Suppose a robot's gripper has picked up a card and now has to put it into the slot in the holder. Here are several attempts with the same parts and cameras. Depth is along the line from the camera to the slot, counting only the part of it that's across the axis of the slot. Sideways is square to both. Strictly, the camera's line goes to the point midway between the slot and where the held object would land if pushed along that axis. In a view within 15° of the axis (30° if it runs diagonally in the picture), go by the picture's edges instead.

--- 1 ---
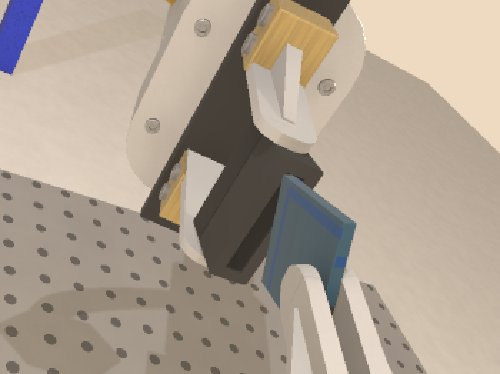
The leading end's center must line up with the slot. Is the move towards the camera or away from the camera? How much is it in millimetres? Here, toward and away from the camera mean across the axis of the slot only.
Away, 1.3 mm
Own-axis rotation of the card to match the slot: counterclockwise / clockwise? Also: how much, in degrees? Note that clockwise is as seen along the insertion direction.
Clockwise, 18°
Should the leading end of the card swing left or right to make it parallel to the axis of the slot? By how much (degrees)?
Right, 5°
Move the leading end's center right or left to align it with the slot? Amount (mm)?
Left, 2.1 mm
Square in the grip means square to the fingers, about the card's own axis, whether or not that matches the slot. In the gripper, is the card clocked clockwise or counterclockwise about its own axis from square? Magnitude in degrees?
Clockwise, 5°
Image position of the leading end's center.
(276, 229)

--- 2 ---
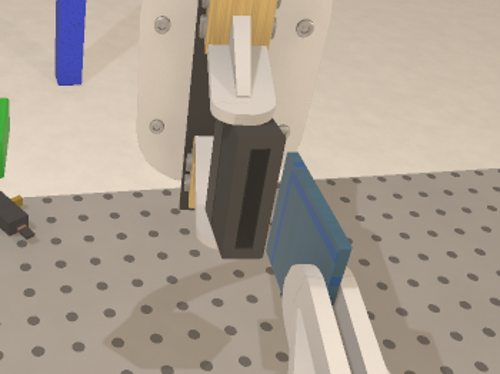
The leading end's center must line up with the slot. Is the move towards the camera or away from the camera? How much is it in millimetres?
Away, 3.9 mm
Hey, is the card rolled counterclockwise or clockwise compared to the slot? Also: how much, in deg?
0°
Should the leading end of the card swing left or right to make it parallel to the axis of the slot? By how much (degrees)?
Left, 3°
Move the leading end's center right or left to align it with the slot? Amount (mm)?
Left, 5.2 mm
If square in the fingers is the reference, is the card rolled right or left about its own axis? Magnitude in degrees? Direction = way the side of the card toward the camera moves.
0°
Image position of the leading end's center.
(280, 203)

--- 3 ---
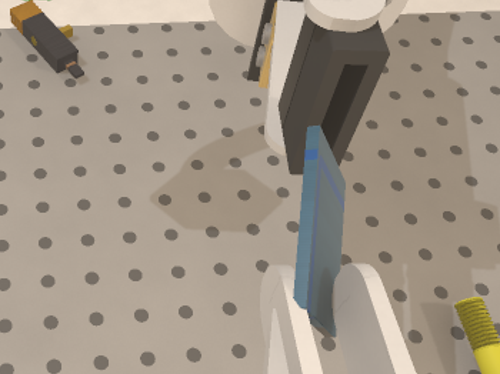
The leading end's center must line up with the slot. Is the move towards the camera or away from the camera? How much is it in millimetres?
Away, 4.8 mm
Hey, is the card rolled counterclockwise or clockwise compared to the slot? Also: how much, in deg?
Counterclockwise, 29°
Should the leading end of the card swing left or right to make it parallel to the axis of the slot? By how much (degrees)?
Left, 14°
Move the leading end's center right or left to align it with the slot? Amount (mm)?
Right, 2.5 mm
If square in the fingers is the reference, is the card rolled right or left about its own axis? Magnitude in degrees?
Left, 32°
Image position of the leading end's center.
(328, 156)

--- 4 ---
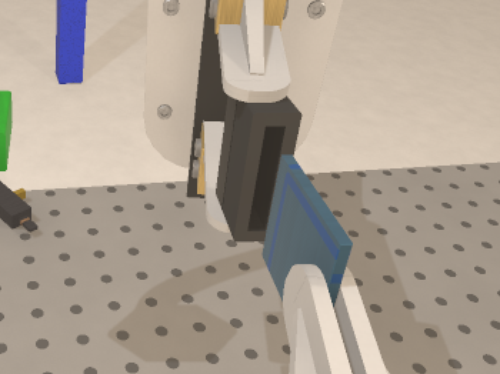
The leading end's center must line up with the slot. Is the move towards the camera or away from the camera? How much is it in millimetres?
Away, 0.4 mm
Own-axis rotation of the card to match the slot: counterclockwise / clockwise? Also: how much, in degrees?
0°
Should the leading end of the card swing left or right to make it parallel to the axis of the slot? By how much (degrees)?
0°
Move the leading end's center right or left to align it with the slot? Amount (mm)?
Right, 0.6 mm
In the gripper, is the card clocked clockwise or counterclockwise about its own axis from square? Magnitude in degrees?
0°
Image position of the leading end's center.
(275, 207)

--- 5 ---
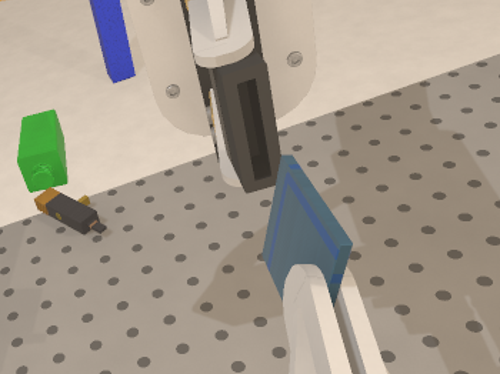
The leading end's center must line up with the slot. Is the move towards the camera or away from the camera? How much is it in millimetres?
Towards, 3.5 mm
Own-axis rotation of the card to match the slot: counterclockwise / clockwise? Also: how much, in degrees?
Counterclockwise, 18°
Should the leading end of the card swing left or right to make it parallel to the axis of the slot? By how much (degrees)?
0°
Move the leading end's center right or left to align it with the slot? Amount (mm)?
Right, 4.1 mm
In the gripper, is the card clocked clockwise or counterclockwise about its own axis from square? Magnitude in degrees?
0°
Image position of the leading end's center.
(275, 207)

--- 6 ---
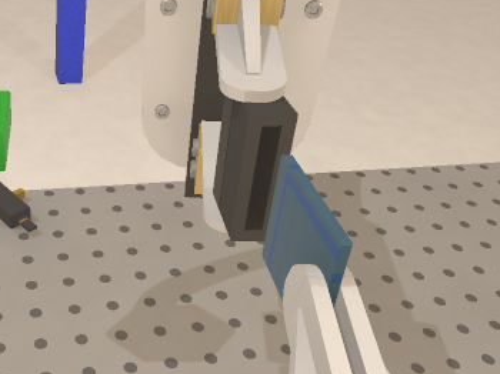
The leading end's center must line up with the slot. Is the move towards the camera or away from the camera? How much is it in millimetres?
0.0 mm
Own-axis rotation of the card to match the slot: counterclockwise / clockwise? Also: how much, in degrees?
0°
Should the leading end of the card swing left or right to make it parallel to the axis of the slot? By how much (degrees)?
0°
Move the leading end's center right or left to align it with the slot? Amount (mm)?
0.0 mm
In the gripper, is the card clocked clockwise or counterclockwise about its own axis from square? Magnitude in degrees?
0°
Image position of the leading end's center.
(275, 207)

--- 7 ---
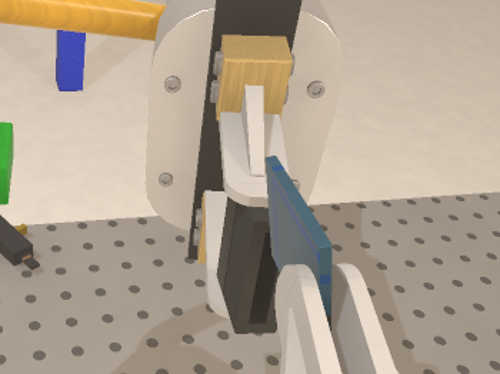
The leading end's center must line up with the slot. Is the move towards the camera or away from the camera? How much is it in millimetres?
Away, 17.9 mm
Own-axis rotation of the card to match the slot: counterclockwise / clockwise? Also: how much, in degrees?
Clockwise, 13°
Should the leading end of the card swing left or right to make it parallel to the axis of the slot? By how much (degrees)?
0°
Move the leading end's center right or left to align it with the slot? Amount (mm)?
Left, 8.0 mm
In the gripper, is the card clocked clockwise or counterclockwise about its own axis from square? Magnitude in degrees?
Counterclockwise, 13°
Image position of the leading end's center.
(273, 207)

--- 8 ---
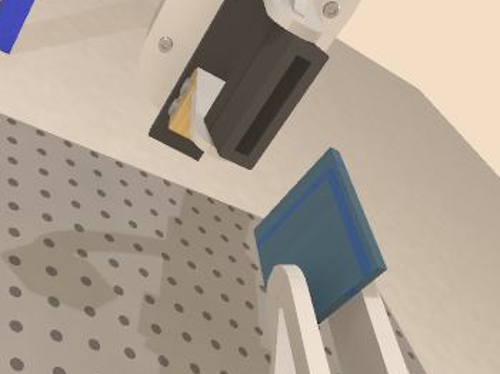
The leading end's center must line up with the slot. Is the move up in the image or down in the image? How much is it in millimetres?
Up, 5.7 mm
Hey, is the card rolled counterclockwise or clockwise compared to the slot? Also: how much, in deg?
0°
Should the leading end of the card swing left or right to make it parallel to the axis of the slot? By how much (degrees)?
Left, 5°
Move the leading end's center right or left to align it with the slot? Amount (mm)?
Right, 2.9 mm
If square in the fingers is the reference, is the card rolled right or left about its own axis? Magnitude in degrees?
Right, 26°
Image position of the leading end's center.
(293, 192)
